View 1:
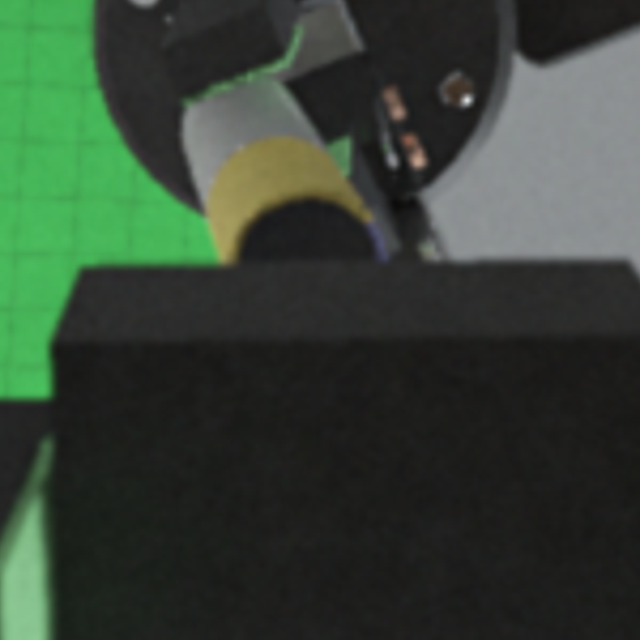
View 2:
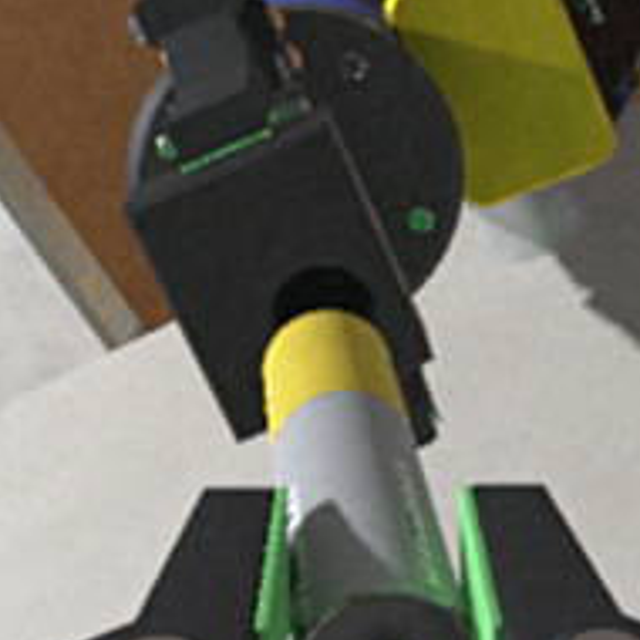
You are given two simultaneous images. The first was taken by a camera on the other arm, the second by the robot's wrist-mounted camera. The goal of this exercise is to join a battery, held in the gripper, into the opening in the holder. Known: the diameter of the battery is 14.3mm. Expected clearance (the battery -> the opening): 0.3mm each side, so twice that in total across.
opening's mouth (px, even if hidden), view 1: [266, 416]
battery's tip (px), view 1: [307, 267]
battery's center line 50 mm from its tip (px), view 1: [241, 129]
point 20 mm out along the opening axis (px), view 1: [268, 318]
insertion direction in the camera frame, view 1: [0.04, 0.14, -0.99]
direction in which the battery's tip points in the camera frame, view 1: [0.18, 0.16, -0.97]
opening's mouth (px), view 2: [323, 317]
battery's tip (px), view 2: [326, 366]
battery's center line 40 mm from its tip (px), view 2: [370, 585]
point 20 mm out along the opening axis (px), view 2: [325, 368]
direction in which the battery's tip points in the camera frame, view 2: [-0.13, -0.31, 0.94]
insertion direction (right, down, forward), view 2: [-0.05, -0.20, 0.98]
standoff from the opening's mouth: 29.0 mm
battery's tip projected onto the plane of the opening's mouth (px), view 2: [323, 291]
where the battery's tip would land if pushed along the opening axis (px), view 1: [313, 396]
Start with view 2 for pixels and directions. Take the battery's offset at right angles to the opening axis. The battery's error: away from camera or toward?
Toward the camera.
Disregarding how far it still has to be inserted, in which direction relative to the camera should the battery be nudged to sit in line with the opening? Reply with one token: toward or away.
away
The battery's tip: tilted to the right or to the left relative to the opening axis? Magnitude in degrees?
left, 4°
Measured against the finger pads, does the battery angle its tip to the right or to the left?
left
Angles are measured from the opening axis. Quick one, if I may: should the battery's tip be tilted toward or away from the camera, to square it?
Away
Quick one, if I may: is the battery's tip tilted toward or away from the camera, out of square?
Toward
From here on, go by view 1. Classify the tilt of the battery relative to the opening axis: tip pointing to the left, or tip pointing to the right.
right
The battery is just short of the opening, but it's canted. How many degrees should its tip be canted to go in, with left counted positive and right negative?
+8°
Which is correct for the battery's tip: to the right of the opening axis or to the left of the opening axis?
right
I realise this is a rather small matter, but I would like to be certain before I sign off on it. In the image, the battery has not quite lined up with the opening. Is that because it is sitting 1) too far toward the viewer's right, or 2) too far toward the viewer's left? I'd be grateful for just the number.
1
